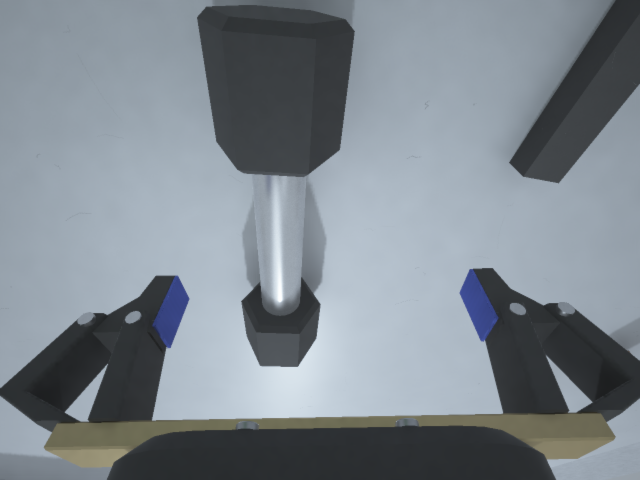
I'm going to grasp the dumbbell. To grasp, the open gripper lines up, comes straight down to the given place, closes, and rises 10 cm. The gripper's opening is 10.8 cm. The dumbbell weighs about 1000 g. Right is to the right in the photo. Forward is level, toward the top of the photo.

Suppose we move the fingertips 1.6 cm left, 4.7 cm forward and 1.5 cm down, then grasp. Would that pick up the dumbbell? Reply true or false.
false
